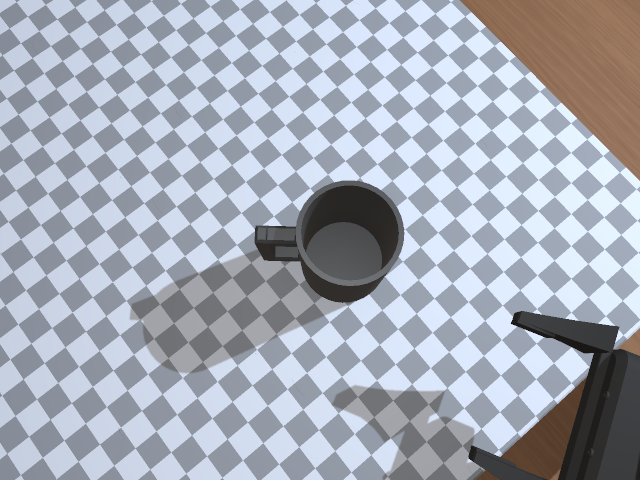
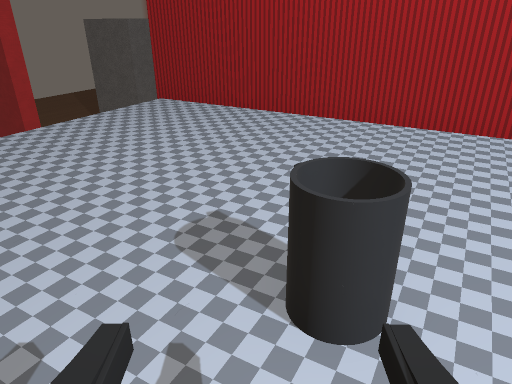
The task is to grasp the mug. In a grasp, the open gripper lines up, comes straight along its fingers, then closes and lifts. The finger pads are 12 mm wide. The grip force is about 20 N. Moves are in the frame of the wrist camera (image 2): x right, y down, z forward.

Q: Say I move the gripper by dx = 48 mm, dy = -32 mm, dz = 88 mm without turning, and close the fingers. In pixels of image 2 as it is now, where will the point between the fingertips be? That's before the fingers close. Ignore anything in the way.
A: (342, 216)

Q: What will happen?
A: It slips out as the fingers close.

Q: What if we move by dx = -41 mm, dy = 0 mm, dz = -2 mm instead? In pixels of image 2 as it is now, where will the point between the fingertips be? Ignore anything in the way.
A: (123, 338)

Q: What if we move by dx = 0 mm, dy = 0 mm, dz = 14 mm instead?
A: (255, 321)

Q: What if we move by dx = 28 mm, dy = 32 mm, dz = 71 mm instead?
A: (311, 345)

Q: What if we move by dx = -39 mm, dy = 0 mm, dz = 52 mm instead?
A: (168, 292)

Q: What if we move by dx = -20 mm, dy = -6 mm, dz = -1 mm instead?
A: (191, 319)

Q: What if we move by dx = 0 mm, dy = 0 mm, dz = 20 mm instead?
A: (255, 315)
